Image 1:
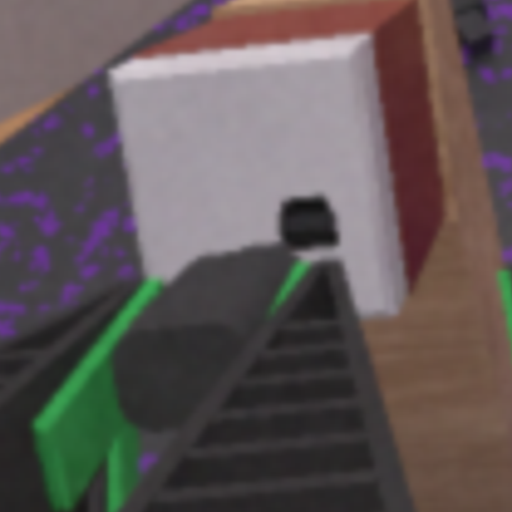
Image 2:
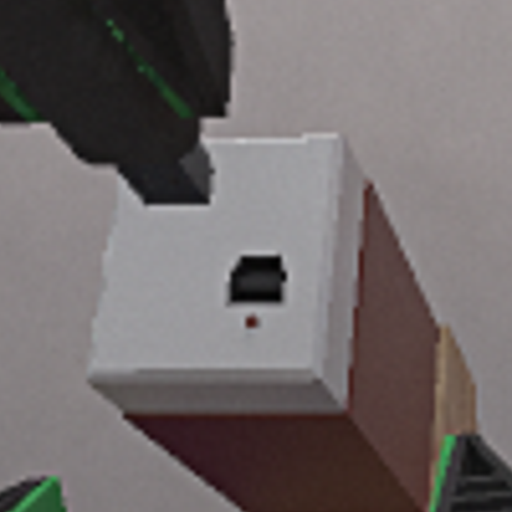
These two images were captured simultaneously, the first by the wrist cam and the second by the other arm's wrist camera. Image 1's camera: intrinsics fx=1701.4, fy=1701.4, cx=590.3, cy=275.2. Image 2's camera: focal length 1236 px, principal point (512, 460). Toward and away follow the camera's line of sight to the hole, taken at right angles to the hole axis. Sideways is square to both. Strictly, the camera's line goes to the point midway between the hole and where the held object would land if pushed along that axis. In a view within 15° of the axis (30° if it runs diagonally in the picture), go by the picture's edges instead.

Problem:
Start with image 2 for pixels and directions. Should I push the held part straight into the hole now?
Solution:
Yes. It's lined up and straight, so push it straight in.
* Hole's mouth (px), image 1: (307, 223)
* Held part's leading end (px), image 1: (269, 271)
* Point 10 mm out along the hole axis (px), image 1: (294, 239)
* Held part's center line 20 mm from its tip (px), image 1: (234, 314)
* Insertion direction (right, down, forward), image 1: [0.01, -0.24, 0.97]
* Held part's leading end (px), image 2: (182, 179)
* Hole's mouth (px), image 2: (257, 279)
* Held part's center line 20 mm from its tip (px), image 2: (109, 80)
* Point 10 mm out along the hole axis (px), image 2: (232, 246)
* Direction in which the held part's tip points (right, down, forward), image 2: [0.13, 0.30, 0.94]
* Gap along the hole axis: 27.4 mm
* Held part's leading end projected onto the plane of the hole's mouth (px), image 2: (257, 280)
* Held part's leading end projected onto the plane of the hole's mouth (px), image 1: (307, 224)
